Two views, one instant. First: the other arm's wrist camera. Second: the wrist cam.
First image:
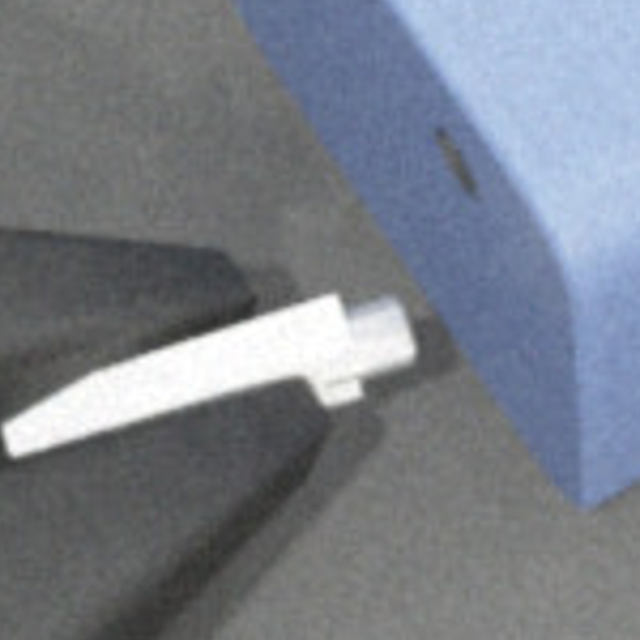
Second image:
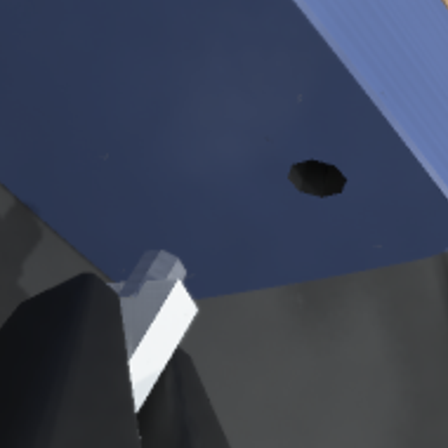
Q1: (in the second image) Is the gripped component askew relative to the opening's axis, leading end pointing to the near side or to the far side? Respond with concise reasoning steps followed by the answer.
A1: Leading end at [164, 266]
10 mm back along its center line: [130, 321]
If it were straight, that would be at [141, 332]
The difference has a component of 5.8 px to the near side
At about 3.52 px/mm, that's 5.8 / 3.52 = 1.6 mm
Its rear end leans asin(1.6 / 10) = 9° that way, so its leading end points to the far side
Answer: far side

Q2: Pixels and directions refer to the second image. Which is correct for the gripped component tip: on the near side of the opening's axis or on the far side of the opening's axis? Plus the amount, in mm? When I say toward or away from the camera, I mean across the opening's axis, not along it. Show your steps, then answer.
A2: The second image: leading end at [164, 266], opening at [317, 178]
The first image: leading end at [405, 329], opening at [456, 162]
Let g be the gap along the axis, d the offset away from the second image's camera, and s the offset to the right in the second image
s ≈ -14.9 mm
In the second image it looks 15.0 mm out along the axis: 0.8 g + 0.6 d + 0.05 s = 15.0
In the first image it looks 11.0 mm across the axis (down is positive): 0.96 d + 0.29 s = 11.0
Solving: g = 7.7 mm, d = 16.0 mm
Answer: far side, 16.0 mm

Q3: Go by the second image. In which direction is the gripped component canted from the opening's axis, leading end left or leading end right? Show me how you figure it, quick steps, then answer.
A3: Leading end at [164, 266]
10 mm back along its center line: [130, 321]
If it were straight, that would be at [141, 332]
The difference has a component of 12.7 px left
At about 8.31 px/mm, that's 12.7 / 8.31 = 1.5 mm
Its rear end leans asin(1.5 / 10) = 9° that way, so its leading end points right
Answer: right

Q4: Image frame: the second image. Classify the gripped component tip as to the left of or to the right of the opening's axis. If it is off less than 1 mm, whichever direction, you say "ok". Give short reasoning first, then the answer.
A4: Leading end at [164, 266], opening at [317, 178]
Gap along the axis ≈ 7.7 mm
Pushed straight in, it lands at [180, 218]
Its miss has a component of 120.3 px left
Scale that way ≈ 8.05 px/mm
Offset = 120.3 / 8.05 = 14.9 mm
Answer: left
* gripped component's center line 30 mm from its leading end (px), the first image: [91, 427]
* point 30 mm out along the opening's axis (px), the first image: [149, 331]
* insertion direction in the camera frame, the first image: [0.85, -0.50, 0.18]
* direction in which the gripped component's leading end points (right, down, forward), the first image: [0.95, -0.31, 0.11]
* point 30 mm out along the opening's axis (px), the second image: [260, 411]
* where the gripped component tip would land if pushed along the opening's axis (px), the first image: [476, 289]
